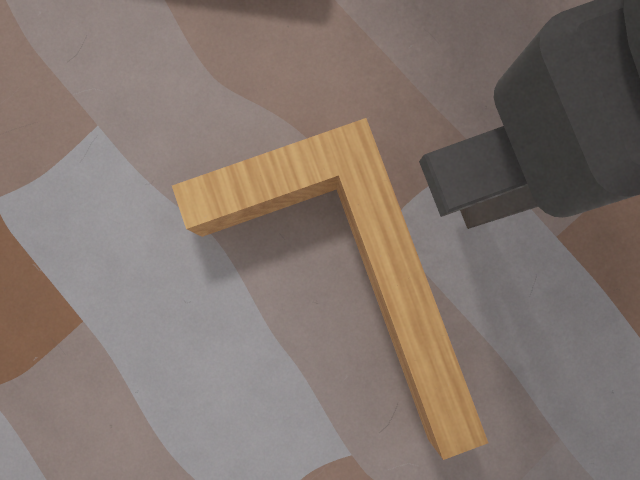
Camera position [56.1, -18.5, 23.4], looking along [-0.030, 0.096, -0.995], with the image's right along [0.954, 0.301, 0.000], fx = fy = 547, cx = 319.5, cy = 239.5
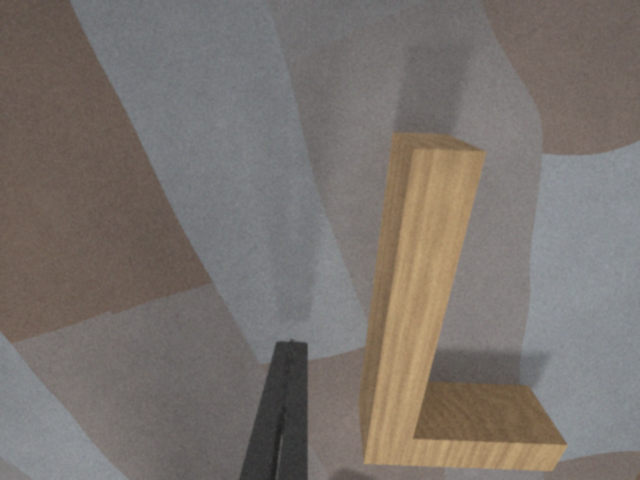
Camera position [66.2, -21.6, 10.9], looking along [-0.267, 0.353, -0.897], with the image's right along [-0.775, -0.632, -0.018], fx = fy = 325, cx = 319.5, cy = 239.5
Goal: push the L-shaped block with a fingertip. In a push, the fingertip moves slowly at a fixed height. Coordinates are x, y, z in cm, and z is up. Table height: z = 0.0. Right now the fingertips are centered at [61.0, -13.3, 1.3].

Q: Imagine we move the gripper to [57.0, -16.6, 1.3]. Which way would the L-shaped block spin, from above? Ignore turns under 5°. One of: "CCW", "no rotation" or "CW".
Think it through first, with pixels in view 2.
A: The push goes from [292, 352] to [424, 354].
In view 2, it goes mostly right.
The center of mass is at [425, 358].
The push's line passes through the center of mass.
Pushing right, through the center of mass, slides it with almost no turn.
Answer: no rotation
